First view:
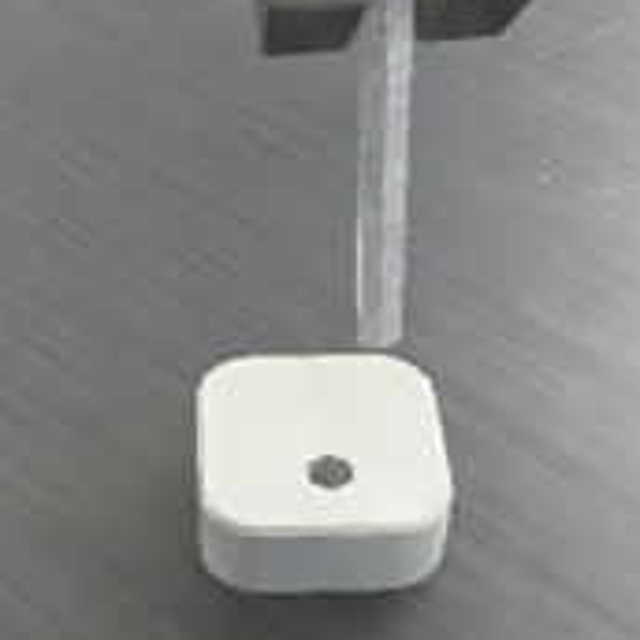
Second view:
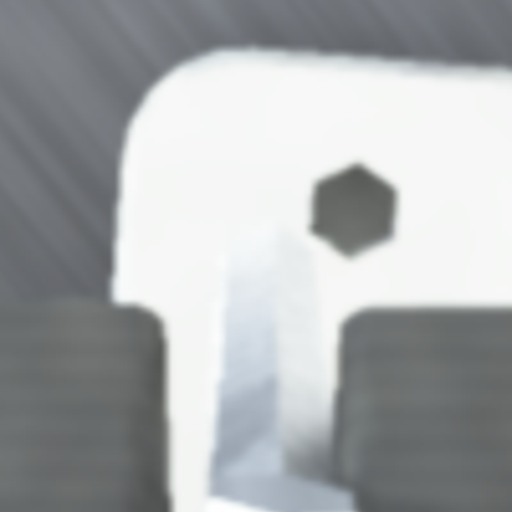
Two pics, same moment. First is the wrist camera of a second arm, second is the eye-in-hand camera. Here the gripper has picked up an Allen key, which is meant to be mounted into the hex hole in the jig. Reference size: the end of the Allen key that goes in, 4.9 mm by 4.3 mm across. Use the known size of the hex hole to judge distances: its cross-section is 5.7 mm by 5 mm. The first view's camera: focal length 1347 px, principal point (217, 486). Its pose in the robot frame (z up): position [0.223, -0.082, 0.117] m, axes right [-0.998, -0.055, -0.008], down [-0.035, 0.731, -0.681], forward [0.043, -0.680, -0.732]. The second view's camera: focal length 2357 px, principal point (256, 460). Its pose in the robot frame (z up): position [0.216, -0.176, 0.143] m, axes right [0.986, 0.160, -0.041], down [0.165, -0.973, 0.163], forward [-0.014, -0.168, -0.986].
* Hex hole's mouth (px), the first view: (330, 471)
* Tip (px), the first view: (378, 336)
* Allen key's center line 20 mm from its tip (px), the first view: (382, 154)
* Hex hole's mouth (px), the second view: (354, 211)
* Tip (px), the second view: (266, 267)
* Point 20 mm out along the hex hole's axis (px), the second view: (353, 236)
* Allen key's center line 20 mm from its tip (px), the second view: (268, 365)
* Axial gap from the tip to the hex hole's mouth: 18 mm
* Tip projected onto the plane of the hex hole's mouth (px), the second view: (278, 241)
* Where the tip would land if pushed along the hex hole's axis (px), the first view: (365, 457)
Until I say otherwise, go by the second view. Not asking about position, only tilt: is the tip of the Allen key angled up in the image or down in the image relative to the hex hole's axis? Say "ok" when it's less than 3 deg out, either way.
Up
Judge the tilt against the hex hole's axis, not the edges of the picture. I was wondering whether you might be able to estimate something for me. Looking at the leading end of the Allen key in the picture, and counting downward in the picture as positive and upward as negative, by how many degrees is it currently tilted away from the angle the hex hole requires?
-7°
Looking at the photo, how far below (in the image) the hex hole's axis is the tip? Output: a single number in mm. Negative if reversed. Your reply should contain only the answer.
2
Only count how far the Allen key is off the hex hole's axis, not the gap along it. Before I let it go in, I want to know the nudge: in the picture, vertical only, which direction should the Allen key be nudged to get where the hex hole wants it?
Up
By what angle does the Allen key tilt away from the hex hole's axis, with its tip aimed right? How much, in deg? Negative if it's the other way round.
-2
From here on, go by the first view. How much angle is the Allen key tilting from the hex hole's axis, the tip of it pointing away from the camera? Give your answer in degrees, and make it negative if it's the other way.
-6
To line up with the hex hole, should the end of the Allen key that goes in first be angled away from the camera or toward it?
away
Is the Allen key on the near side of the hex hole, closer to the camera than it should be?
No
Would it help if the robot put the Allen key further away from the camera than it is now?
No
